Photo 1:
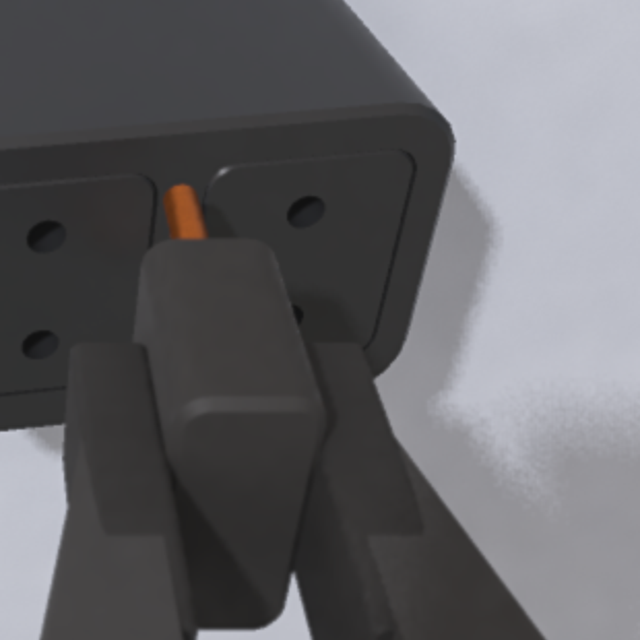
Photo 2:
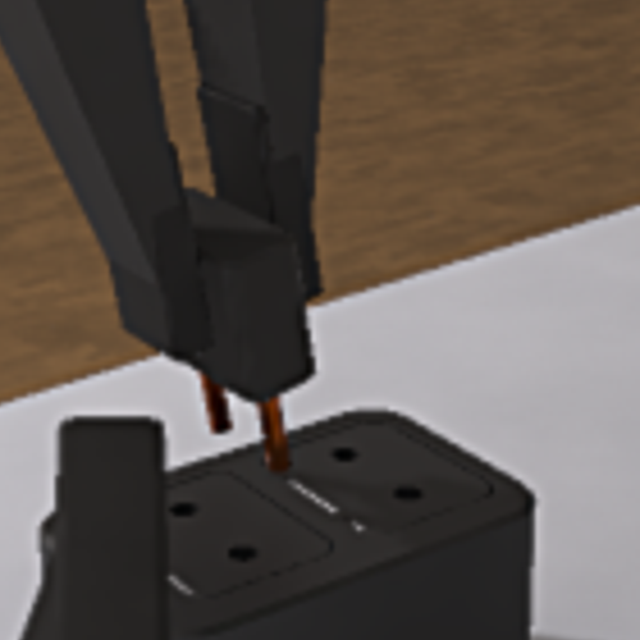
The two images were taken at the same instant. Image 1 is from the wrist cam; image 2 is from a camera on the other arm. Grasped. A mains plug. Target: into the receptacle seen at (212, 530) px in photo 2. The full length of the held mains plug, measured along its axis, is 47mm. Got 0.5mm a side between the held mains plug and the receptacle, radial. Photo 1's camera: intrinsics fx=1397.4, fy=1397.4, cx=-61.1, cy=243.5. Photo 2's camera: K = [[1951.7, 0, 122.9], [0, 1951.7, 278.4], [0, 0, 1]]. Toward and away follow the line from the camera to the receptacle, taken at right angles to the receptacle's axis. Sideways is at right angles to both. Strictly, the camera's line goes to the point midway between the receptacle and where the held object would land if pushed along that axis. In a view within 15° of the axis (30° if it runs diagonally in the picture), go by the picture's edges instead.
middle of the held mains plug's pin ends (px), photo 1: (172, 257)
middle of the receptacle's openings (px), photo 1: (43, 292)
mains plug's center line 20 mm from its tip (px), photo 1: (195, 358)
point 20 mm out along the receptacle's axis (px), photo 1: (77, 390)
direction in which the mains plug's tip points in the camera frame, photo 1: [0.00, -0.59, 0.81]
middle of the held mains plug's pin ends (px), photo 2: (250, 448)
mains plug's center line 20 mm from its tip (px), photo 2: (233, 355)
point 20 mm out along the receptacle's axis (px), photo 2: (209, 430)
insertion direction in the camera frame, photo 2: [0.05, 0.92, 0.38]
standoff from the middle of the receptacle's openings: 8 mm
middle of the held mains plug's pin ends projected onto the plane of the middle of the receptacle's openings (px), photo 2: (251, 485)
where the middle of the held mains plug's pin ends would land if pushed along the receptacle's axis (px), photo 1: (156, 223)
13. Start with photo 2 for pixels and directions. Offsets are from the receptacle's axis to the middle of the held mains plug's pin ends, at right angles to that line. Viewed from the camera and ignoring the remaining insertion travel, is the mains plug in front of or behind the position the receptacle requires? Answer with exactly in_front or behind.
behind
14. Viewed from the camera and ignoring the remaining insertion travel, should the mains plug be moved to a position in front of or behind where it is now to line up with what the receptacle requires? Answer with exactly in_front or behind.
in_front
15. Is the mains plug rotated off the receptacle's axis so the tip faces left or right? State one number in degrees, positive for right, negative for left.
8
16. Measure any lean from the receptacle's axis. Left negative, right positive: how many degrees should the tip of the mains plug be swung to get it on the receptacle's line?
-8°
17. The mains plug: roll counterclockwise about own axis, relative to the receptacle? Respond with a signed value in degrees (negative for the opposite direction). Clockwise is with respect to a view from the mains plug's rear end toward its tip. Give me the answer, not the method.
0
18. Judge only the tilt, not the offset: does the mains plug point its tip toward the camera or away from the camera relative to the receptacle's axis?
away
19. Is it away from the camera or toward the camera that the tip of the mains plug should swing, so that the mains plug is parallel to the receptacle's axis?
toward
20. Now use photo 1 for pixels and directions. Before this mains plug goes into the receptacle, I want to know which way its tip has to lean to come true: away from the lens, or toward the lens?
Toward the lens
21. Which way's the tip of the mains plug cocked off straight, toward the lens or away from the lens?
Away
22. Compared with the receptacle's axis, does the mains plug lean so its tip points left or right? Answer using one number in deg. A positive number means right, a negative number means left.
8
